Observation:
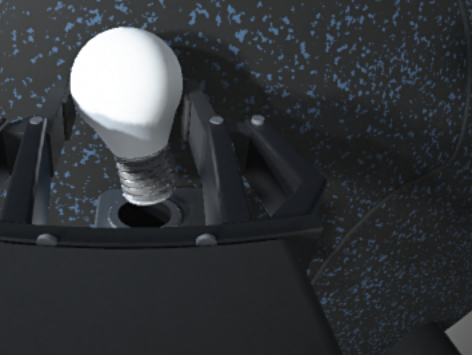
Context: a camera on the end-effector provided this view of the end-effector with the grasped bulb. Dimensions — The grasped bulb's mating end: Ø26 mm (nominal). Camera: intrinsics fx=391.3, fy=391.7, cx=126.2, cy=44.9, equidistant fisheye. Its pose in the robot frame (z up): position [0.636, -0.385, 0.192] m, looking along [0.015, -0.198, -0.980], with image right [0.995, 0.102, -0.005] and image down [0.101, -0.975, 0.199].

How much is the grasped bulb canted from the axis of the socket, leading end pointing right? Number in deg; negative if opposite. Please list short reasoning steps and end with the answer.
Leading end at [149, 190]
50 mm back along its center line: [129, 95]
If it were straight, that would be at [152, 93]
The difference has a component of 23.1 px left
At about 2.29 px/mm, that's 23.1 / 2.29 = 10.1 mm
Its rear end leans asin(10.1 / 50) = 12° that way, so its leading end points right
Answer: 12
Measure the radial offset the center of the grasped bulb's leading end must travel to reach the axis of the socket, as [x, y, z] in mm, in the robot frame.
[-2.2, -0.2, -0.7]
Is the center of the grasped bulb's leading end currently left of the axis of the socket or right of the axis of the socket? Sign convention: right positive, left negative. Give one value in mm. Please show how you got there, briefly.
Leading end at [149, 190], socket at [144, 213]
Gap along the axis ≈ 14.1 mm
Pushed straight in, it lands at [149, 214]
Its miss has a component of 4.5 px right
Scale that way ≈ 2.01 px/mm
Offset = 4.5 / 2.01 = 2.2 mm
Answer: 2.2
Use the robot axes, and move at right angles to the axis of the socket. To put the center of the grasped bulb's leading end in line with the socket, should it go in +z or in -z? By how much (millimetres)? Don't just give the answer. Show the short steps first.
Move right ≈ -2.3 mm, along [0.99, 0.10, 0.06]
Move away from the camera ≈ 0.5 mm, along [0.06, 0.01, -1.00]
z: -2.3 × 0.06 + 0.5 × -1.0 = -0.6 mm
Answer: 0.6 mm -z
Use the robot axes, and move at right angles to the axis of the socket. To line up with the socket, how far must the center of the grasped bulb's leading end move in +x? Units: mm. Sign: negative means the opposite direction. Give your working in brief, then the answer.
Move right ≈ -2.3 mm, along [0.99, 0.10, 0.06]
Move away from the camera ≈ 0.5 mm, along [0.06, 0.01, -1.00]
x: -2.3 × 0.99 + 0.5 × 0.06 = -2.2 mm
Answer: -2.2
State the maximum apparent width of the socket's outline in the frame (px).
54
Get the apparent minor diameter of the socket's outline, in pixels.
31
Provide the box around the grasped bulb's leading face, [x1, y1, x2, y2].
[126, 177, 174, 205]
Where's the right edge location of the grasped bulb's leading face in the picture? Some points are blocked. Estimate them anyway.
[174, 187]
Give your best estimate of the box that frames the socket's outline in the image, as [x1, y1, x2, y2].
[117, 198, 171, 229]
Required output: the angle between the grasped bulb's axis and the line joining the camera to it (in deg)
57
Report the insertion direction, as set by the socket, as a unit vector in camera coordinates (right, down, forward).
[0.00, 0.98, 0.20]
